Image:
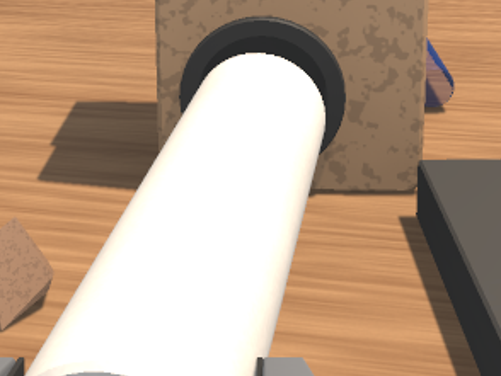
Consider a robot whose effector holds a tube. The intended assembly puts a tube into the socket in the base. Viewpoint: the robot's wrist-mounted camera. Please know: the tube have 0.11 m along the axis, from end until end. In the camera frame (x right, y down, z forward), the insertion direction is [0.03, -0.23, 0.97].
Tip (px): (259, 115)
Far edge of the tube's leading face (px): (253, 175)
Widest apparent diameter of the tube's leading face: 132 px
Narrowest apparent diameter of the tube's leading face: 121 px
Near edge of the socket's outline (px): (268, 36)
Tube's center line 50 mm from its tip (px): (213, 226)
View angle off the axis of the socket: 20 degrees
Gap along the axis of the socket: 10.5 mm
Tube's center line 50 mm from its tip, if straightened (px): (249, 220)
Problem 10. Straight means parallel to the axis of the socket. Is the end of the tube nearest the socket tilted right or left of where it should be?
right
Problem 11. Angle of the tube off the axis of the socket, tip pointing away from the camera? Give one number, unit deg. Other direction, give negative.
-2
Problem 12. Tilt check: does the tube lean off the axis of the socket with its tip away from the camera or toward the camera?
Toward
